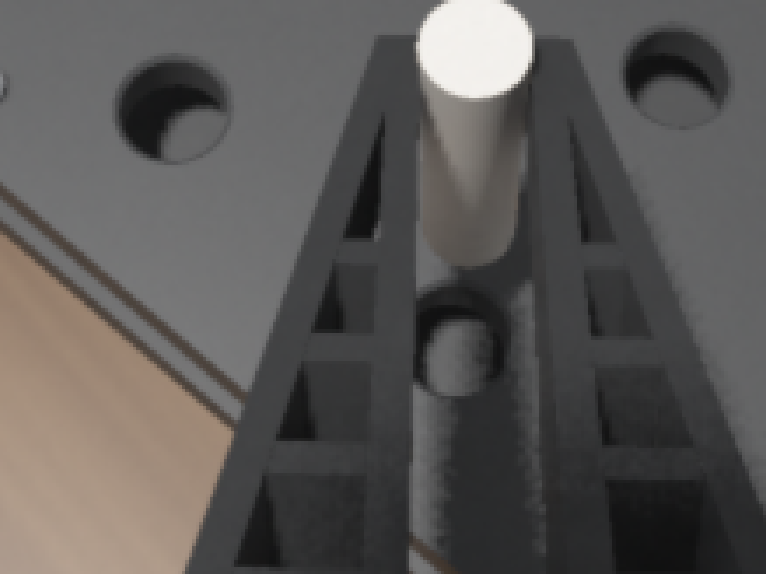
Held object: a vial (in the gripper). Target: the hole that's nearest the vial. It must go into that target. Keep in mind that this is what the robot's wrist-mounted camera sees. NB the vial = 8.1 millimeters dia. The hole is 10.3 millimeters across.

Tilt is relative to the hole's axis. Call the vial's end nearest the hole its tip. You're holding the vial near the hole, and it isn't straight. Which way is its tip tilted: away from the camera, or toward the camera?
toward
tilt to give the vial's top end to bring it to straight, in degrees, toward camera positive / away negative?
+2°
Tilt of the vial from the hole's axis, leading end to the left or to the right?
Right
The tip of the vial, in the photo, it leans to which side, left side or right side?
right
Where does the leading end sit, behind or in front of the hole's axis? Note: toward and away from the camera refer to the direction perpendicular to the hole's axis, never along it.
Behind
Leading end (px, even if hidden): (468, 227)
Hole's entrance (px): (455, 338)
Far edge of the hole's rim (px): (468, 285)
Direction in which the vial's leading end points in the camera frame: [0.00, 0.46, 0.89]
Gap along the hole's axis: 13.3 mm
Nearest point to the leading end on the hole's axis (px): (466, 295)
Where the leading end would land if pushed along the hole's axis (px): (456, 273)
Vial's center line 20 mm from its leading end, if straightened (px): (489, 143)
